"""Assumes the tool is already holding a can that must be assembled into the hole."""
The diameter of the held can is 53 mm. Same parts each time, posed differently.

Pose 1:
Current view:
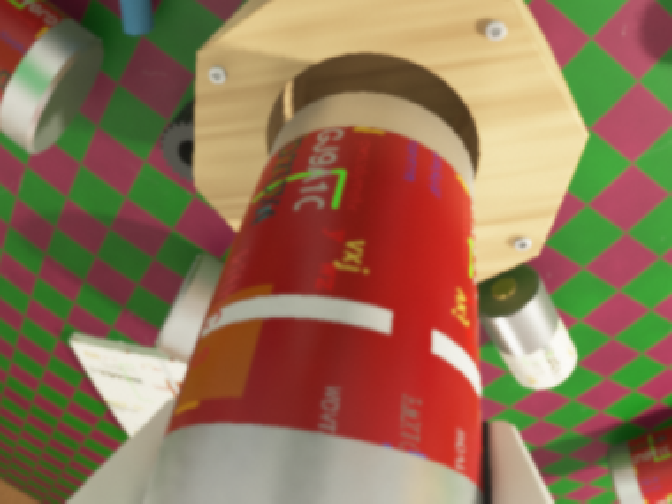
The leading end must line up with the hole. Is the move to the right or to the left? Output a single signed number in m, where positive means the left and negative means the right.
0.0011
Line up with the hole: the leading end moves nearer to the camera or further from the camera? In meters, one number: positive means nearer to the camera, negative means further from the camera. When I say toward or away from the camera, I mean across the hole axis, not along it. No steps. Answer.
0.0041
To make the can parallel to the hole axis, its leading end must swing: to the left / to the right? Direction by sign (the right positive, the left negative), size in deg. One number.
-0.1
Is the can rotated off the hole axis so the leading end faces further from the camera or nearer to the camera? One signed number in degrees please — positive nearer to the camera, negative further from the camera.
5.3
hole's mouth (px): (371, 153)

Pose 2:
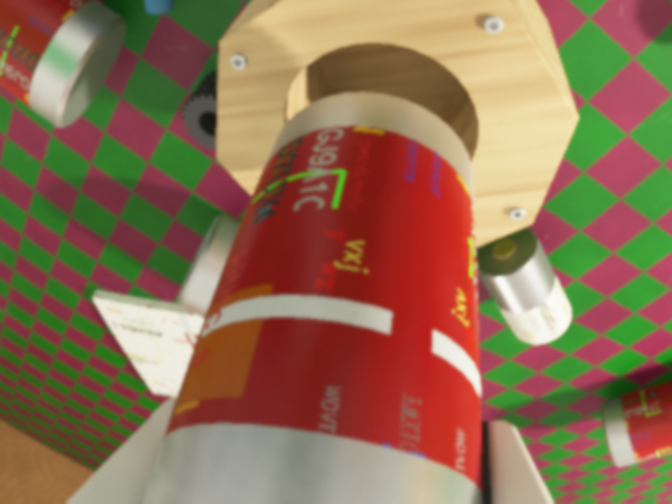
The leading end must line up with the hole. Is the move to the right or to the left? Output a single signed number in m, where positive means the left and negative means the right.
0.0000
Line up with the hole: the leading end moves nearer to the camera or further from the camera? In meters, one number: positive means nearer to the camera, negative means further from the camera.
0.0000
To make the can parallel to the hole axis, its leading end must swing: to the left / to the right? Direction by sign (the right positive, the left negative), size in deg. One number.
0.0
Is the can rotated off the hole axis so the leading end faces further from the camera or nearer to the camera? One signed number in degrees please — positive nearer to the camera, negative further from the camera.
0.0
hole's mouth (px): (379, 131)

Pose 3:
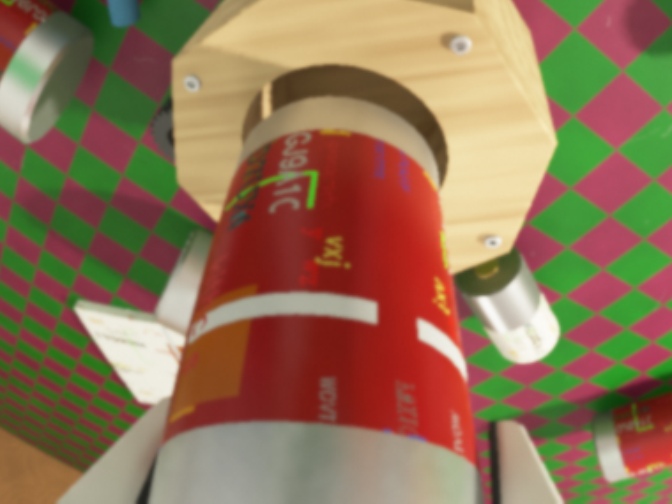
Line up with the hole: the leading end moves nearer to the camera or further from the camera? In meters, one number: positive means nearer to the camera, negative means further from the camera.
0.0026
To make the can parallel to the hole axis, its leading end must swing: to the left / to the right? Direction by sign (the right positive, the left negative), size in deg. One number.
5.5
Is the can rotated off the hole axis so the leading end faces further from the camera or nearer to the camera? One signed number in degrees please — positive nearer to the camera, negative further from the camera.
-3.5
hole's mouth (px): (342, 156)

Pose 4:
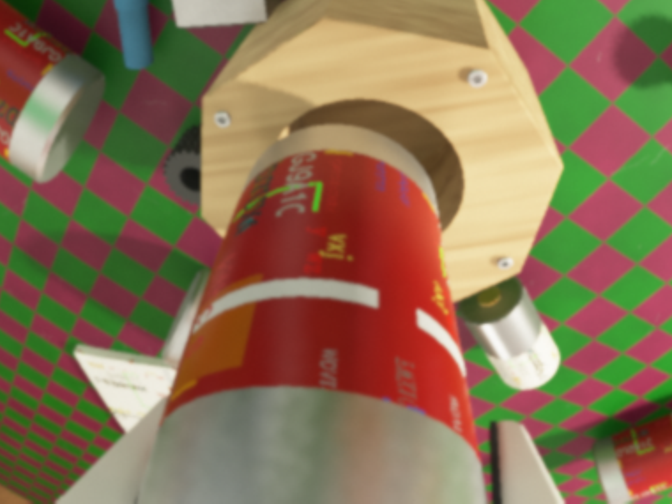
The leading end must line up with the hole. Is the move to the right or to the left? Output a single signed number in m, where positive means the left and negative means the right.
-0.0063
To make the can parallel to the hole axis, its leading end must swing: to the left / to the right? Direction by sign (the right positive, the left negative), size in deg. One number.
2.4
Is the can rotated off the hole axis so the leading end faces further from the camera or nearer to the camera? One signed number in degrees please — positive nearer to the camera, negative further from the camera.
-5.8
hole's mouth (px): (365, 186)

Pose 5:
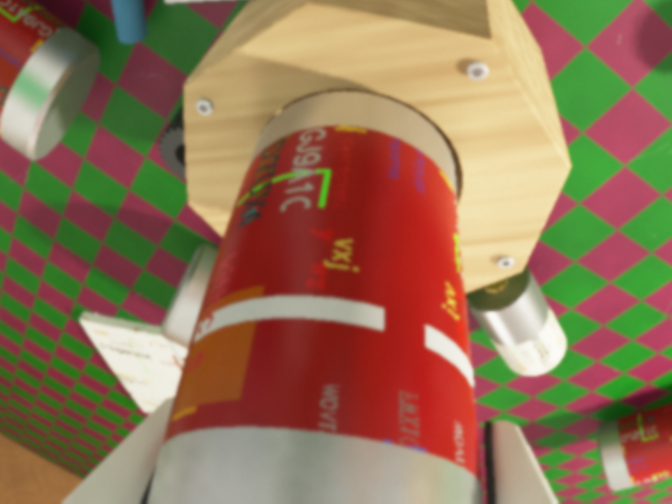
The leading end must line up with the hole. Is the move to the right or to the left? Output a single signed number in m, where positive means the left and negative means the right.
-0.0013
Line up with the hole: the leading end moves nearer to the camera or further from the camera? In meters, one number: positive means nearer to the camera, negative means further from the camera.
-0.0040
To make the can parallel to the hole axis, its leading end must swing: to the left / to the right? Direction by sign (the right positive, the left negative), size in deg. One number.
3.2
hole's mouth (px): (356, 180)

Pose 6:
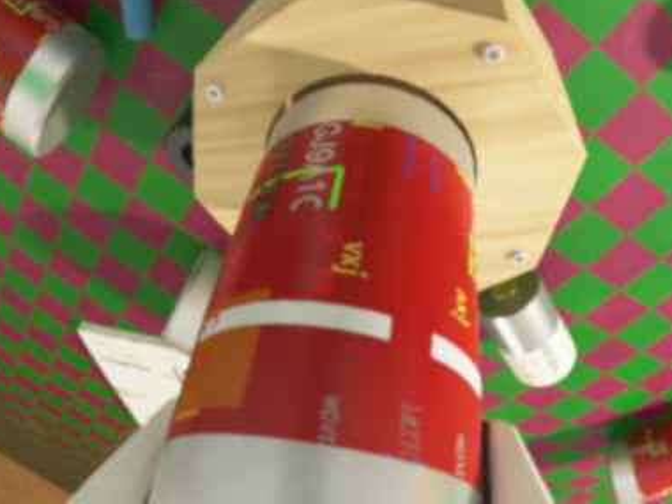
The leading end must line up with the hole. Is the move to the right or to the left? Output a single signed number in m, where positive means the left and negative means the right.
0.0001
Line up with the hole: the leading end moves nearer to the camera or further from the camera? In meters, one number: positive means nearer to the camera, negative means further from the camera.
-0.0034
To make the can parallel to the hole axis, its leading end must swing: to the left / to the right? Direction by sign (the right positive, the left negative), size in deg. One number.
1.4
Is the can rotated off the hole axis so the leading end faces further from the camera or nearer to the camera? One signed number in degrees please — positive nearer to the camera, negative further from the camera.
5.2
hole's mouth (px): (369, 170)

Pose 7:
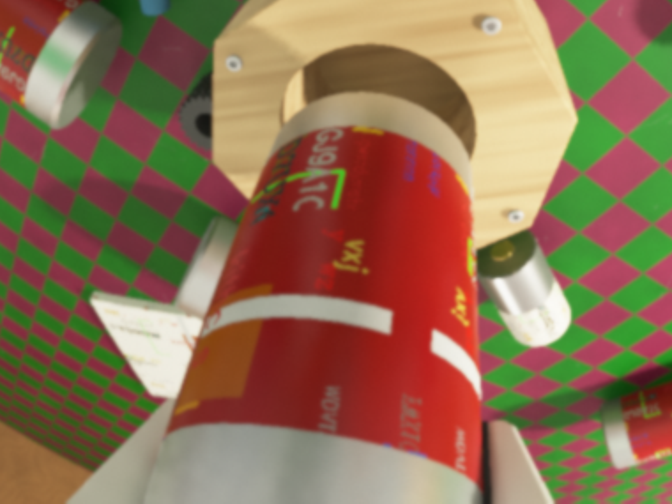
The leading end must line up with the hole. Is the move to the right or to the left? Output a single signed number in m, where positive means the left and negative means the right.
0.0006
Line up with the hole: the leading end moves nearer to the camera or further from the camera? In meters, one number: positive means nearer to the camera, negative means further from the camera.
0.0004
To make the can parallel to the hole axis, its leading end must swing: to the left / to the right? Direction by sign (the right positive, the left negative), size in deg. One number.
0.1
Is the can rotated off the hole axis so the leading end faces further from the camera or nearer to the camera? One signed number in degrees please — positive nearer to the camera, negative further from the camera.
0.0
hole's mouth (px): (376, 133)
